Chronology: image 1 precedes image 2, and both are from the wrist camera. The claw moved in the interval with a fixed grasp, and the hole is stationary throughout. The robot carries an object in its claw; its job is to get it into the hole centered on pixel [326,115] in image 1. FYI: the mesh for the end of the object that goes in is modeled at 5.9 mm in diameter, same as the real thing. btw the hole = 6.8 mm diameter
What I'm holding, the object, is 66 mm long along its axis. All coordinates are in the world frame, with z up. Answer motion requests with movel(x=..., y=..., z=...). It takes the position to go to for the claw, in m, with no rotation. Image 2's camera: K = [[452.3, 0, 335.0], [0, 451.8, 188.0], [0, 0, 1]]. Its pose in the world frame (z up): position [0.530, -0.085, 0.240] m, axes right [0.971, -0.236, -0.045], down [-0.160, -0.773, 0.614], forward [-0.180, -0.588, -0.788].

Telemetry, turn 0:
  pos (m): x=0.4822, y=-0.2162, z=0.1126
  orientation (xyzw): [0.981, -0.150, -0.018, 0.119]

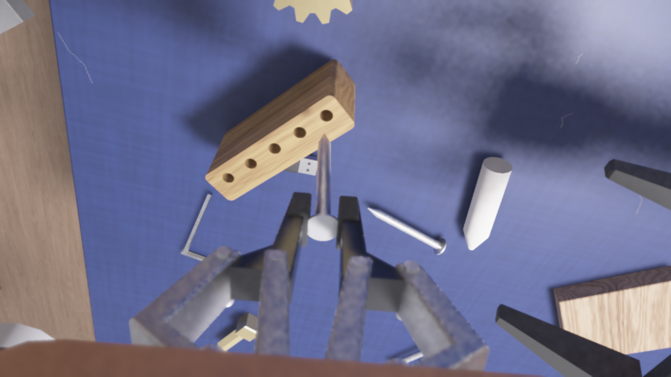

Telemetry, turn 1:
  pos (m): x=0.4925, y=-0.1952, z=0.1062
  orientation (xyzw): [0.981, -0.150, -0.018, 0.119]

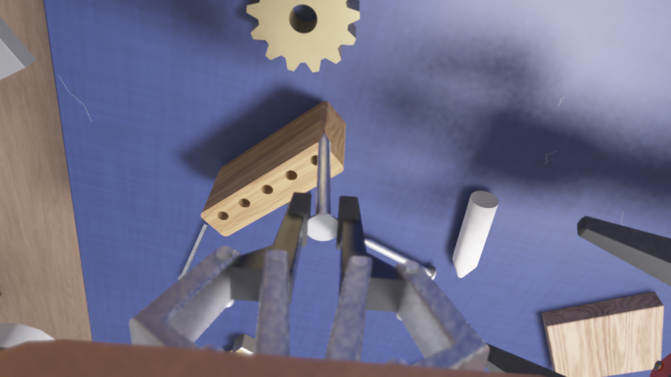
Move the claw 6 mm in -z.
movel(x=0.4925, y=-0.1952, z=0.1002)

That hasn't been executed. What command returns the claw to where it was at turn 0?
movel(x=0.4822, y=-0.2162, z=0.1126)
